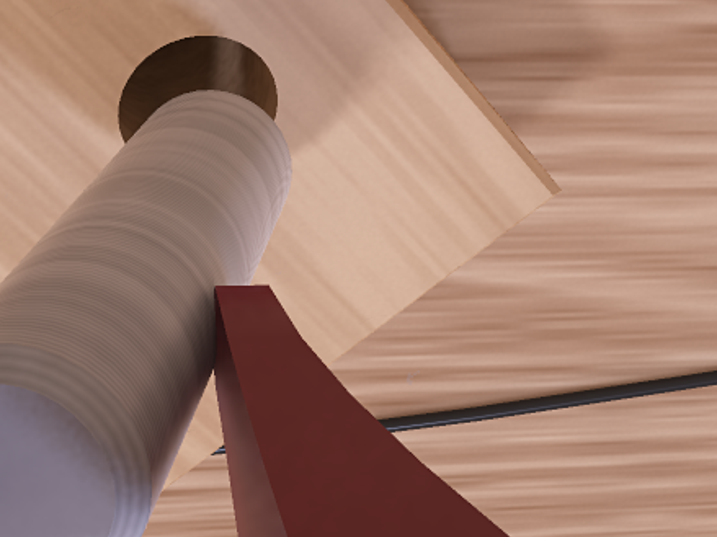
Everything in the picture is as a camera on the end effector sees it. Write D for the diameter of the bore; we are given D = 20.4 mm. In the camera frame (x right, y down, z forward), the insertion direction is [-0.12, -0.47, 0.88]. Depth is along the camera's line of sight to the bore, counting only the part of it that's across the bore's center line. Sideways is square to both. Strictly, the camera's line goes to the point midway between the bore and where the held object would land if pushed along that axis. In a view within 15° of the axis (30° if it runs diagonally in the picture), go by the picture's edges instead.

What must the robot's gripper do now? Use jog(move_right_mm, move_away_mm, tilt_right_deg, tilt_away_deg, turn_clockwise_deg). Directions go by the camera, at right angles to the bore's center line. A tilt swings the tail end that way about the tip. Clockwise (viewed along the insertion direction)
jog(0.8, 0.2, 15, 21, 0)
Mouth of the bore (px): [198, 109]
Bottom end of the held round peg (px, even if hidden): [214, 163]
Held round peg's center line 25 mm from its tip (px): [173, 227]
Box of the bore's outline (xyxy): [118, 36, 277, 179]
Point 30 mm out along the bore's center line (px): [253, 235]
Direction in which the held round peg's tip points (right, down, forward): [0.26, -0.24, 0.93]
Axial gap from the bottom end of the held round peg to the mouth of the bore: 1.4 cm
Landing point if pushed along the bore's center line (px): [191, 110]
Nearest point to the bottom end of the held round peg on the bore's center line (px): [221, 162]
